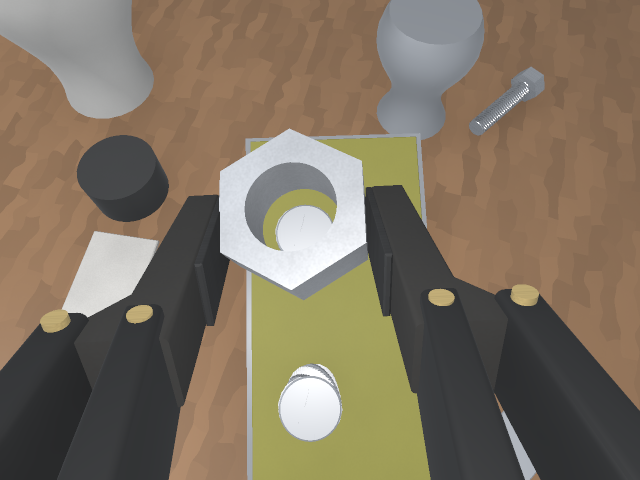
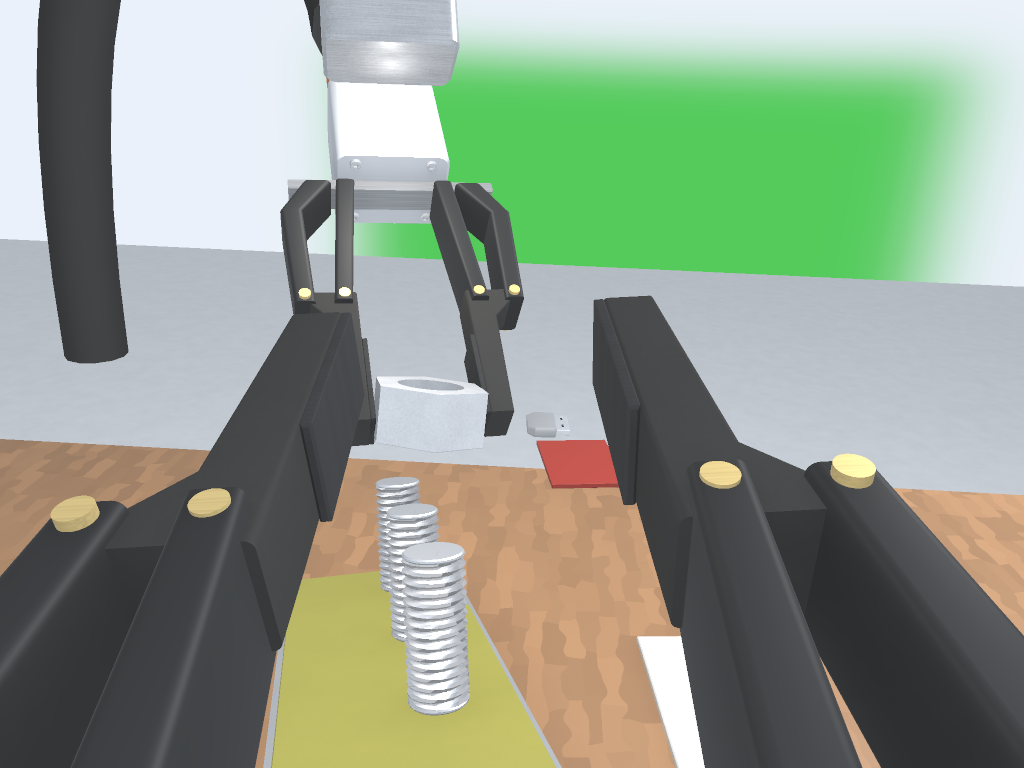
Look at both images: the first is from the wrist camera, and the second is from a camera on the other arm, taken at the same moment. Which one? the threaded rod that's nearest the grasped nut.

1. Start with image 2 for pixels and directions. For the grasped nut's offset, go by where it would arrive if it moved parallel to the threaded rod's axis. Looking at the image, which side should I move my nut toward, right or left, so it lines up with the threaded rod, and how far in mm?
Right, 0.9 mm
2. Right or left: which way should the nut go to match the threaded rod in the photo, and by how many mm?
Right, 0.9 mm
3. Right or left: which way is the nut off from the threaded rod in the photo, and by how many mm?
Left, 0.9 mm
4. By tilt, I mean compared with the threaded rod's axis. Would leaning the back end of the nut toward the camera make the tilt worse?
Yes
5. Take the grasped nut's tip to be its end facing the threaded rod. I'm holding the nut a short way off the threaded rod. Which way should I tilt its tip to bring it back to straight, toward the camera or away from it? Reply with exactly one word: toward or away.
toward
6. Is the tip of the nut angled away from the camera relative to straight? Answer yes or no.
yes
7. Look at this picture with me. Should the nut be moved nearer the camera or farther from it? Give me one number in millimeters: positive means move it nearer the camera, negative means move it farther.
+6.0 mm
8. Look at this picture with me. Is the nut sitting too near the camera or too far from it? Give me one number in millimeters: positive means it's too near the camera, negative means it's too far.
-6.0 mm
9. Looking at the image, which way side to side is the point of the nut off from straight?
Left
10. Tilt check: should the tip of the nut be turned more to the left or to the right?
right
